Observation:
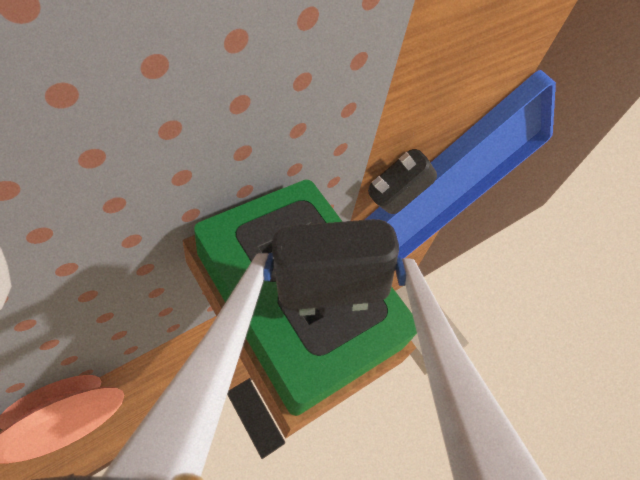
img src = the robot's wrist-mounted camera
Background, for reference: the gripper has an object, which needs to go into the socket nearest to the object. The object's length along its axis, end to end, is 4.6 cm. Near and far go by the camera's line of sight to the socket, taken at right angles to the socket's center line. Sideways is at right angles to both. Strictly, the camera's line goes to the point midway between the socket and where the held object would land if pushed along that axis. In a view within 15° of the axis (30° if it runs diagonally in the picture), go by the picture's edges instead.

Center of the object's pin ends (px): (333, 309)
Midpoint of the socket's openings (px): (333, 304)
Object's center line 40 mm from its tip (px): (335, 251)
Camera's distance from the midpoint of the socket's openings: 21.5 cm
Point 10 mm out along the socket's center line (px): (337, 294)
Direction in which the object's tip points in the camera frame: [0.00, 0.63, 0.78]
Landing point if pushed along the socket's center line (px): (328, 318)
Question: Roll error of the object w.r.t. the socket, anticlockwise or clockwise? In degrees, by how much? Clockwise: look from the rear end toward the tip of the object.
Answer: Clockwise, 27.8°
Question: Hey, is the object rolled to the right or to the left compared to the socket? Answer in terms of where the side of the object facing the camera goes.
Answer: Left
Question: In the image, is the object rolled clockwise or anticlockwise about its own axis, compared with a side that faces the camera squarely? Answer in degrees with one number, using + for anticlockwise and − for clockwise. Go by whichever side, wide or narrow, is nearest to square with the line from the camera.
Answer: +8.6
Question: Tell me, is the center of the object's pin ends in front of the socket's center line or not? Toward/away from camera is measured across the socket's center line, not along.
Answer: Yes
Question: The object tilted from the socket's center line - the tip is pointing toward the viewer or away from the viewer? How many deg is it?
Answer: Toward, 2.4°
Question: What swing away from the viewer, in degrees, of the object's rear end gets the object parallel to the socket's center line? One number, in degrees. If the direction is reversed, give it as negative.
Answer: -2.4
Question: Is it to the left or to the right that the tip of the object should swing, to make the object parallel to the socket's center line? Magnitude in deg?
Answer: Left, 10.9°
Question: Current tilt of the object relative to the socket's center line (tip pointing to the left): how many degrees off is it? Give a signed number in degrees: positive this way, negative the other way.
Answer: -10.9
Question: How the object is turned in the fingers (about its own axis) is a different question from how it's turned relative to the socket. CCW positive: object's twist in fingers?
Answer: +8.6°
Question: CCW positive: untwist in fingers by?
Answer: -8.6°
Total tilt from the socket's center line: 11.2°
